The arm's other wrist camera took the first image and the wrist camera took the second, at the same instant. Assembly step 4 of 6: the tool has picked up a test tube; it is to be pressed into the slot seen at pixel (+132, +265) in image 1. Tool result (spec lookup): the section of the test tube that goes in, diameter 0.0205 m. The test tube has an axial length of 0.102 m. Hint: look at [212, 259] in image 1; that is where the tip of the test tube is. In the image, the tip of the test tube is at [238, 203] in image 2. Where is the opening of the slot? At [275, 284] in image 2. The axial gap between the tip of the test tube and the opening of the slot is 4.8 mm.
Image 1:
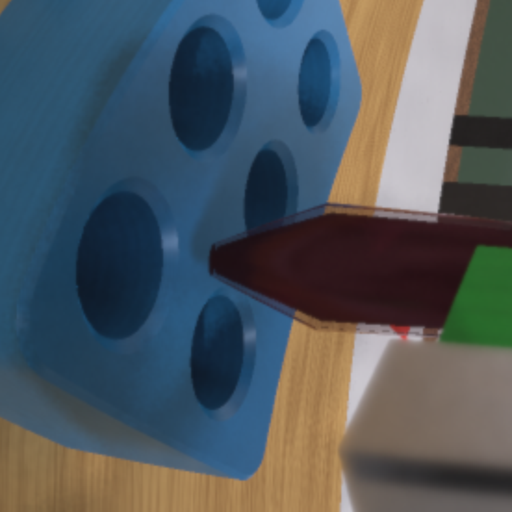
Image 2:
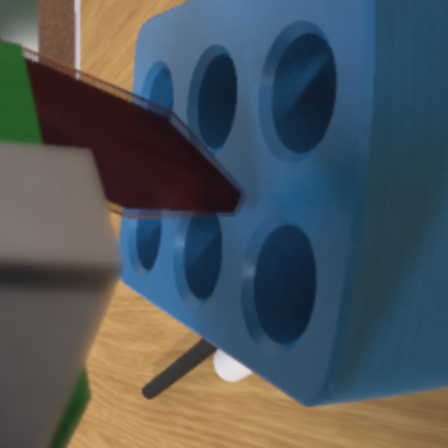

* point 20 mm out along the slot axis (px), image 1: [245, 270]
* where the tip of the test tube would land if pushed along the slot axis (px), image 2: [260, 204]
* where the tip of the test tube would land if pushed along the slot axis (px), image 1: [189, 258]
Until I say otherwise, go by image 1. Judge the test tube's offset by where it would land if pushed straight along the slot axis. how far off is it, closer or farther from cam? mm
farther, 15 mm
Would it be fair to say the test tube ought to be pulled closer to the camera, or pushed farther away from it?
pulled
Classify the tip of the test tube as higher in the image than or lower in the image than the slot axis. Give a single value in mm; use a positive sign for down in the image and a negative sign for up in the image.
-1
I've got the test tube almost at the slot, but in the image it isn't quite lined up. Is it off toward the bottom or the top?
top
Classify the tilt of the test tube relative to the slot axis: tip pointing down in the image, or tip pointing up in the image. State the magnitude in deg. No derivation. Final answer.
up, 1°
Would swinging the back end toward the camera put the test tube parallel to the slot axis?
yes
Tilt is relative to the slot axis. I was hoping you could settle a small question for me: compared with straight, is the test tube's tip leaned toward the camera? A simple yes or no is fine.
Yes
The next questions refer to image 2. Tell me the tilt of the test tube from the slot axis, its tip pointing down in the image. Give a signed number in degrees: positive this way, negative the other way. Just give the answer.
19
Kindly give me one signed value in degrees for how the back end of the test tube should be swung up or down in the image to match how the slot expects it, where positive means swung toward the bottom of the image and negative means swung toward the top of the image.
+19°
